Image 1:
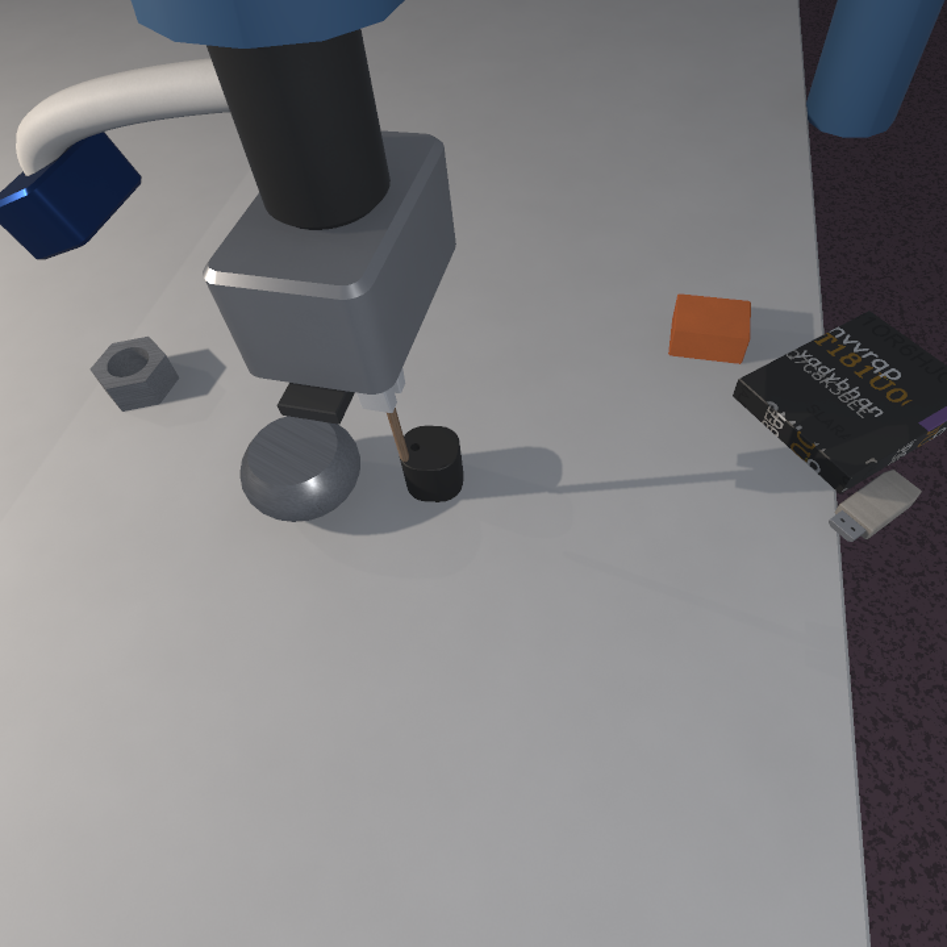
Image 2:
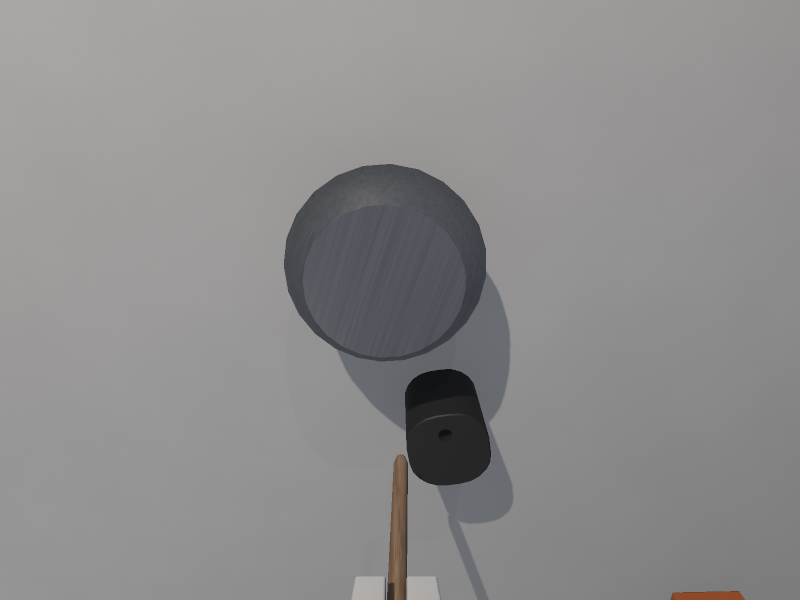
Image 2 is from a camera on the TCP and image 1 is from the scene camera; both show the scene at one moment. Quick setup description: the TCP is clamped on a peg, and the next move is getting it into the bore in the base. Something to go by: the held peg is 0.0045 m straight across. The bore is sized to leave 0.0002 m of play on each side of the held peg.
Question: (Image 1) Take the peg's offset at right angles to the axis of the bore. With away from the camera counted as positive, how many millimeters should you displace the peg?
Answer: 13.8 mm
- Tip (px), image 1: (405, 459)
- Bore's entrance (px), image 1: (415, 447)
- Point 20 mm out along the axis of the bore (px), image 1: (409, 421)
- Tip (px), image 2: (400, 457)
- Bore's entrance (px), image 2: (445, 435)
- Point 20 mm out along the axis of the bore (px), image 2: (452, 479)
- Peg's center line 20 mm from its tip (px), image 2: (399, 507)
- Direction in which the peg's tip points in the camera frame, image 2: [0.03, -0.36, 0.93]
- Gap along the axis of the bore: 9.7 mm
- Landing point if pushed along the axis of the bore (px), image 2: (400, 437)
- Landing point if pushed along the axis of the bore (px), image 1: (408, 471)

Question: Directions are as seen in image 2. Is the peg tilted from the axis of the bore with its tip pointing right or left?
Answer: Right

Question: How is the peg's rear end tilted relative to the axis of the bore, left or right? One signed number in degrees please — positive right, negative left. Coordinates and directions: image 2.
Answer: -2

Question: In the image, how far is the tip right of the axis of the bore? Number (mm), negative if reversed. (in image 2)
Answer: -15.1
